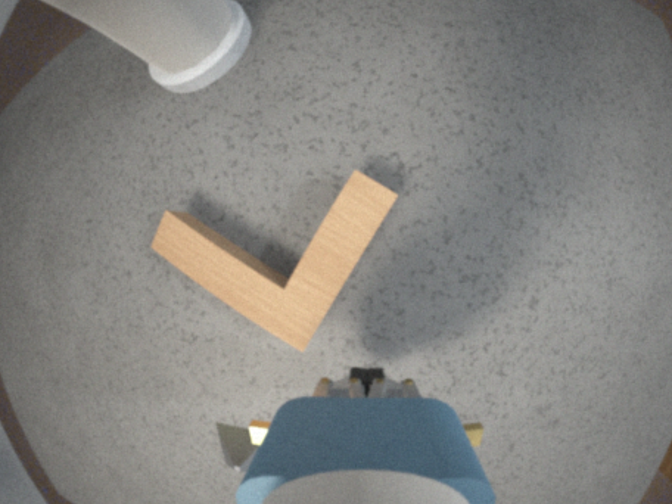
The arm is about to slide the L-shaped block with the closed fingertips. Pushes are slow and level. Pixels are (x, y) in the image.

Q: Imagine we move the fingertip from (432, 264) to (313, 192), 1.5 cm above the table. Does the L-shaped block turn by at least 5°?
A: Yes
